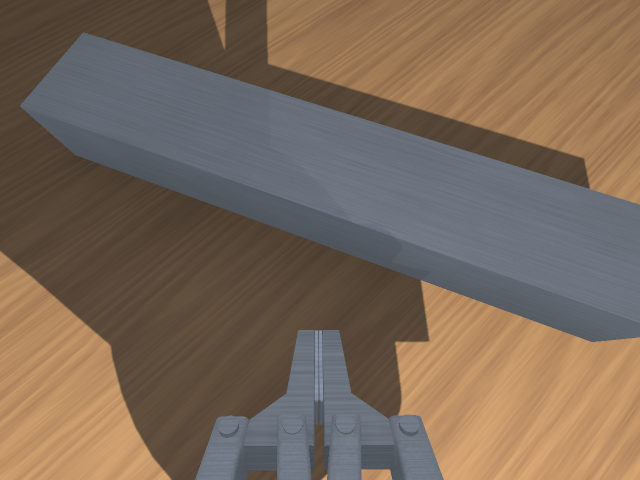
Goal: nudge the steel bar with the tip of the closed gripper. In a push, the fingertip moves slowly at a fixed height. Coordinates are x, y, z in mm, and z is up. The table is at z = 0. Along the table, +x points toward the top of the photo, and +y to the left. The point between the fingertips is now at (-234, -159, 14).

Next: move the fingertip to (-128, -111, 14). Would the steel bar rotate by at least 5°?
Yes
